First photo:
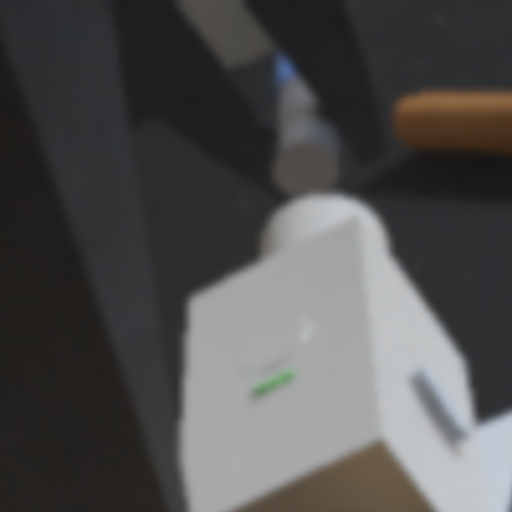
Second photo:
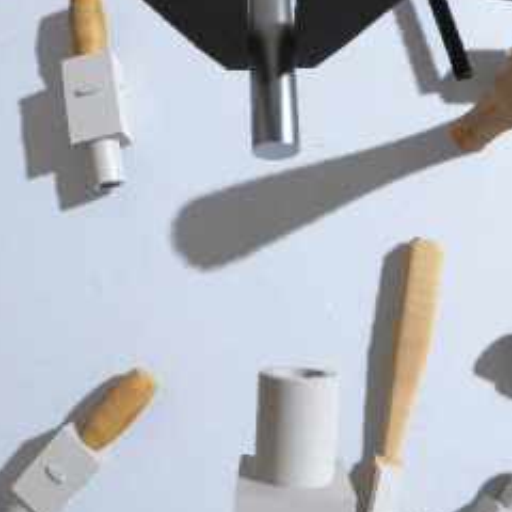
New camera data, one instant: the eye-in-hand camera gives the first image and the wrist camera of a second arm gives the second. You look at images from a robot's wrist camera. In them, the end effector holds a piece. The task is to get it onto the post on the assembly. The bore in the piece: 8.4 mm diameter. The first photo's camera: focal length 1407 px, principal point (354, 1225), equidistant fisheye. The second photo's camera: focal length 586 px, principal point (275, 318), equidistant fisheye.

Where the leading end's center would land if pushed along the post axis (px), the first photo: (319, 159)
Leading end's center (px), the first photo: (323, 245)
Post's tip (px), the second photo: (276, 151)
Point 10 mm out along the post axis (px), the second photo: (278, 207)
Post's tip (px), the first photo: (306, 170)
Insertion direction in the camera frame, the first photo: [-0.03, -0.85, 0.52]

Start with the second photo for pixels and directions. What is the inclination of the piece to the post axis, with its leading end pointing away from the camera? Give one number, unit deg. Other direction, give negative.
-10

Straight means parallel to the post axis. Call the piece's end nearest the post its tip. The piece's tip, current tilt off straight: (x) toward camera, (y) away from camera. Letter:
x
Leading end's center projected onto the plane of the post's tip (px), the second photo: (289, 149)
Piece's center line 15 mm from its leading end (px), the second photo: (294, 464)
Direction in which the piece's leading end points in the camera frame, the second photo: [0.05, -1.00, -0.07]

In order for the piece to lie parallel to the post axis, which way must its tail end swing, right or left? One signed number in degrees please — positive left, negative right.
-5

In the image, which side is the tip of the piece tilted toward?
Right
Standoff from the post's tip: 36.8 mm
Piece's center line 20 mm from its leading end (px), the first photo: (330, 346)
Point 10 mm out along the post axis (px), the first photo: (306, 190)
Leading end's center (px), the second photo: (299, 372)
